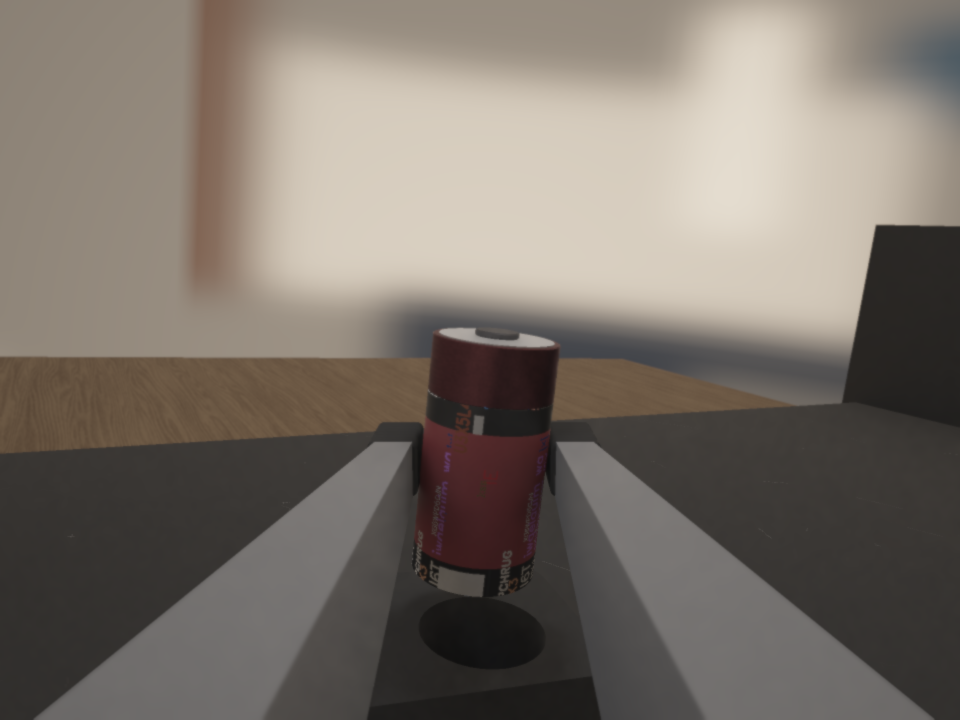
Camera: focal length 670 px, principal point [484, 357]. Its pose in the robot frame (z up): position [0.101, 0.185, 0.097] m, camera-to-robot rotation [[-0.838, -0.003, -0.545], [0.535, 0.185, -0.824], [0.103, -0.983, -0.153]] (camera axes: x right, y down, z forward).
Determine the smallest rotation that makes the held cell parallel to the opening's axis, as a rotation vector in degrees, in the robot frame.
[0, 0, 0]
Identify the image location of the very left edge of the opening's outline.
[419, 622]
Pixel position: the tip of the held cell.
[472, 567]
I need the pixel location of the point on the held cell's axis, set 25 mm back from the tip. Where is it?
[484, 455]
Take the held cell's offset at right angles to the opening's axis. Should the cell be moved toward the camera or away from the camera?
toward the camera
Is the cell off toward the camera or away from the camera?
away from the camera
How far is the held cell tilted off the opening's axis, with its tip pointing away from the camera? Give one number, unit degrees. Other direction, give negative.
0
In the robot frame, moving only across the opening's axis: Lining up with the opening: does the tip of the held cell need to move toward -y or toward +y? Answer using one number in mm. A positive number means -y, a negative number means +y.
-7
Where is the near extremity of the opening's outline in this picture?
[479, 668]
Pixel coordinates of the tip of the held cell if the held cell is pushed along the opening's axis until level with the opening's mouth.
[467, 613]
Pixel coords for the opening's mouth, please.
[482, 629]
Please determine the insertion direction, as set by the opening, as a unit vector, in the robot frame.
[0.00, 0.00, -1.00]
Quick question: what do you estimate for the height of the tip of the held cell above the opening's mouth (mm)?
11
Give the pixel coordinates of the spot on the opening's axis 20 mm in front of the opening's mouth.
[492, 539]
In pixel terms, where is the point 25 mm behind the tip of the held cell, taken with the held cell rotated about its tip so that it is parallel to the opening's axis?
[484, 455]
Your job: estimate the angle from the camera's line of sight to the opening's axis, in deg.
59
